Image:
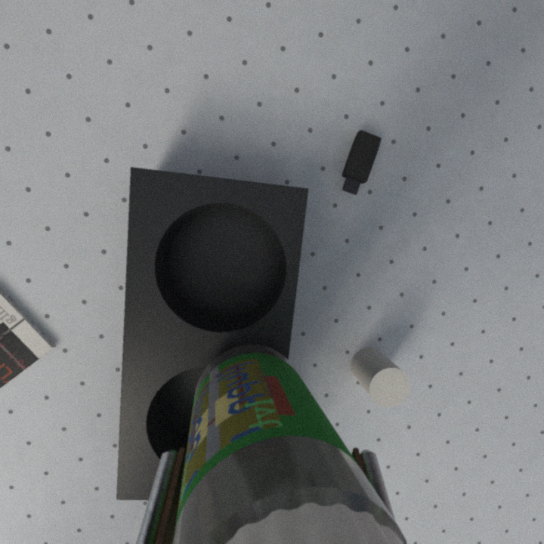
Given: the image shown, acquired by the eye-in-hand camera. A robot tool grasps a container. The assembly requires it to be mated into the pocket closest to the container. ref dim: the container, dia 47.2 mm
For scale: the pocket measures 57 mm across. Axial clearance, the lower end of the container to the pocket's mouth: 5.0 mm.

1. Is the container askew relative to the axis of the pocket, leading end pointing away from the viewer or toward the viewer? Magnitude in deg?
Away, 4 degrees
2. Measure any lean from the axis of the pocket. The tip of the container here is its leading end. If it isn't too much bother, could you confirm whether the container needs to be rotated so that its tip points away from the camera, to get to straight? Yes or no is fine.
No
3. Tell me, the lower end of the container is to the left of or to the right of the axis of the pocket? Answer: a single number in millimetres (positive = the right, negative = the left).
17
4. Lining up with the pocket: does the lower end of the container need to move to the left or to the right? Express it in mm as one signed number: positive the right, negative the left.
-17
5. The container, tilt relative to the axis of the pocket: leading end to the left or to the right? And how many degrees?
Left, 5 degrees
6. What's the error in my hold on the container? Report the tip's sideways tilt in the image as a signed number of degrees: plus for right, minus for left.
-5°
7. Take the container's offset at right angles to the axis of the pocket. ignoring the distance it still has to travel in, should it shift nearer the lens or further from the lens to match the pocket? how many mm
further from the lens, 18 mm
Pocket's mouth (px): (208, 423)
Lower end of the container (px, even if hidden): (248, 394)
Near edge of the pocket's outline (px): (213, 366)
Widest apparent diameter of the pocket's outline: 124 px
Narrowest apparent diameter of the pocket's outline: 111 px
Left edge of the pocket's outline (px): (146, 421)
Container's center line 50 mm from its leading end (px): (268, 480)
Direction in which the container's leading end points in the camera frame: [-0.18, -0.08, 0.98]
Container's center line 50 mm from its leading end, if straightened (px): (251, 491)
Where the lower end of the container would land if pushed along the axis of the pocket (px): (248, 389)
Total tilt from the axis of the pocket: 6 degrees
